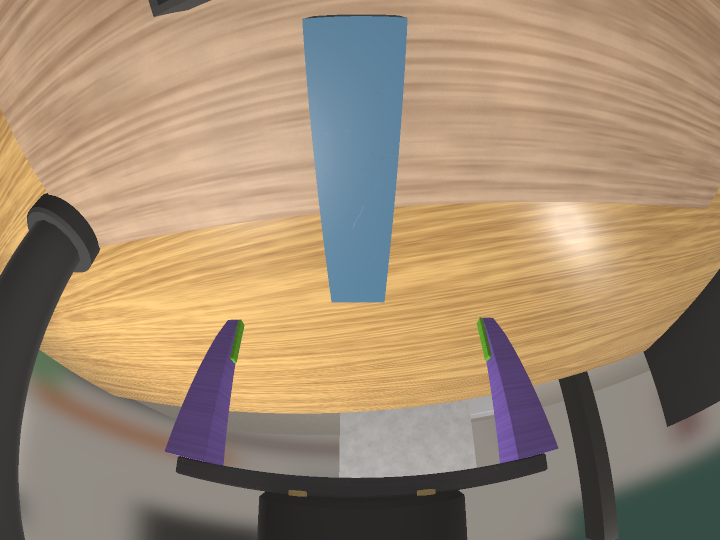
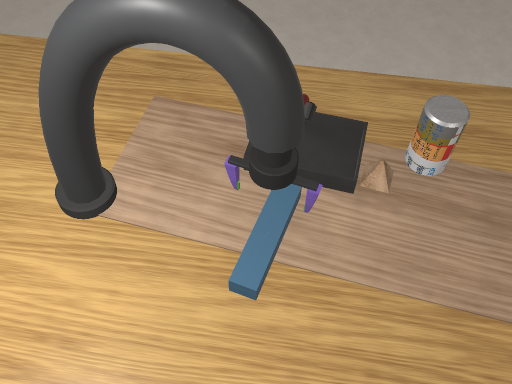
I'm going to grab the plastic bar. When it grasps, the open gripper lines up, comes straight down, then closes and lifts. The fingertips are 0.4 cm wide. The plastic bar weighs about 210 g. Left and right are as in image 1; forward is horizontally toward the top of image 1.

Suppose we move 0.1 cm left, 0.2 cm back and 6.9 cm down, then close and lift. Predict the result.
The fingers miss it, and close on air.

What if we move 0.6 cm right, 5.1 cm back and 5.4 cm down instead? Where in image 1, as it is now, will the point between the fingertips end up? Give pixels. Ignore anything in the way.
(369, 288)

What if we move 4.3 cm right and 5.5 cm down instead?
(446, 224)

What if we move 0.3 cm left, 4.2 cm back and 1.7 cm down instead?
(355, 336)

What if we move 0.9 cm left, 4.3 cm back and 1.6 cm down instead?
(342, 339)
